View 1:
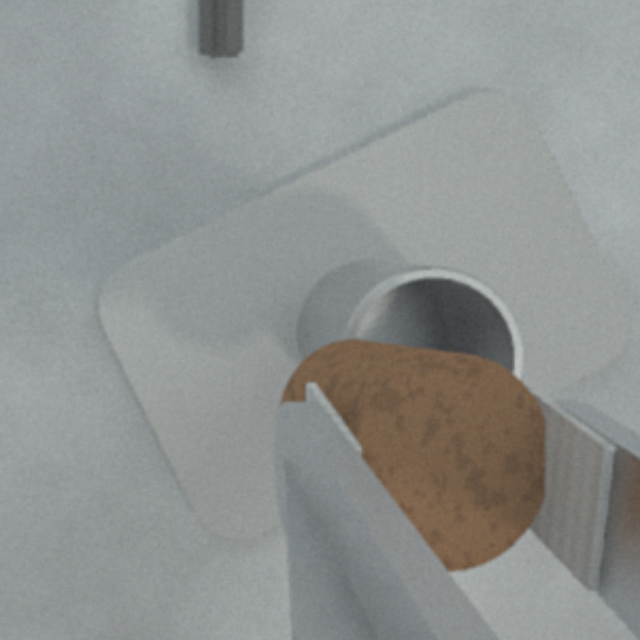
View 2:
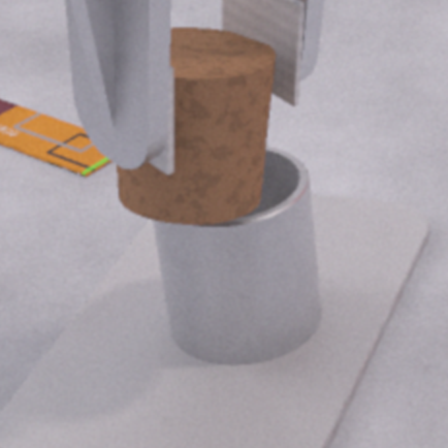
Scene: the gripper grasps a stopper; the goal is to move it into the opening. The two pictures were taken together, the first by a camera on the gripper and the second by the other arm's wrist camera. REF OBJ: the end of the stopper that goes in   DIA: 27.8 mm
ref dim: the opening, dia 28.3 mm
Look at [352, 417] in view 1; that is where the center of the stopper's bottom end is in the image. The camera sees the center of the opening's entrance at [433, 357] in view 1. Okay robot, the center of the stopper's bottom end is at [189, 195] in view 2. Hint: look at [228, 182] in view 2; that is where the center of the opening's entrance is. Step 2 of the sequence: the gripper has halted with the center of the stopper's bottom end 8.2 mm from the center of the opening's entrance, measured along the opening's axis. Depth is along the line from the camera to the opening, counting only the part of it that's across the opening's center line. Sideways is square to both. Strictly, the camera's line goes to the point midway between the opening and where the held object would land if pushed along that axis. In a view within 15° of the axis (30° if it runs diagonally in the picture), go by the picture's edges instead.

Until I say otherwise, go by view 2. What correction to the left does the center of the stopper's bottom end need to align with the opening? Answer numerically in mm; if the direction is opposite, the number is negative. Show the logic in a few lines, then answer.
Leading end at [189, 195], opening at [228, 182]
Gap along the axis ≈ 8.2 mm
Pushed straight in, it lands at [195, 232]
Its miss has a component of 40.1 px to the left
Scale that way ≈ 5.21 px/mm
Offset = 40.1 / 5.21 = 7.7 mm
Final answer: -7.7
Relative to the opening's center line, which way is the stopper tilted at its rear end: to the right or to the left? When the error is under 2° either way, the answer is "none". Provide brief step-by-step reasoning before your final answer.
Leading end at [189, 195]
20 mm back along its center line: [191, 93]
If it were straight, that would be at [176, 99]
The difference has a component of 16.3 px to the right
At about 5.62 px/mm, that's 16.3 / 5.62 = 2.9 mm
Its rear end leans asin(2.9 / 20) = 8° that way, so its leading end points to the left
Final answer: right
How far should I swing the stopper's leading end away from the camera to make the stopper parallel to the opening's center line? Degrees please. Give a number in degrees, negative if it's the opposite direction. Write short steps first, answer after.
If it were straight, the stopper would be seen about 60° from end-on
It's seen about 67° from end-on
Its rear end leans 67 - 60 = 7° further from the camera, so its leading end points nearer to the camera
Final answer: +7
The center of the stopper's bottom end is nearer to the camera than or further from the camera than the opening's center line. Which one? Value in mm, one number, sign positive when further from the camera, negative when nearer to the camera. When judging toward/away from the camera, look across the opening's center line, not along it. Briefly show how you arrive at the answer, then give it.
View 2: leading end at [189, 195], opening at [228, 182]
View 1: leading end at [352, 417], opening at [433, 357]
Let g be the gap along the axis, d the offset away from view 2's camera, and s the offset to the right in view 2
s ≈ -7.7 mm
In view 2 it looks -1.5 mm out along the axis: 0.87 g + 0.5 d + 0.01 s = -1.5
In view 1 it looks 14.2 mm across the axis (down is positive): -0.96 d + 0.29 s = 14.2
Solving: g = 8.2 mm, d = -17.1 mm
Final answer: -17.1
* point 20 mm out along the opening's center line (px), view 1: [486, 378]
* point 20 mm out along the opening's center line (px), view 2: [217, 92]
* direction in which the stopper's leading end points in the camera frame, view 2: [-0.05, 0.92, 0.39]
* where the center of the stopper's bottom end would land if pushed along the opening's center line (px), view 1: [338, 407]
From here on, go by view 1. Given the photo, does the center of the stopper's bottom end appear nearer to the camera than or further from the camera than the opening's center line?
nearer
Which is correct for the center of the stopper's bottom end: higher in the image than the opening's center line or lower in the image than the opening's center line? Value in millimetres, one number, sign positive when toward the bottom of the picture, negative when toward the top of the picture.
+15.6
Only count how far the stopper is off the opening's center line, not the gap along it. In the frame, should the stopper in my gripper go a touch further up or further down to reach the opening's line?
up
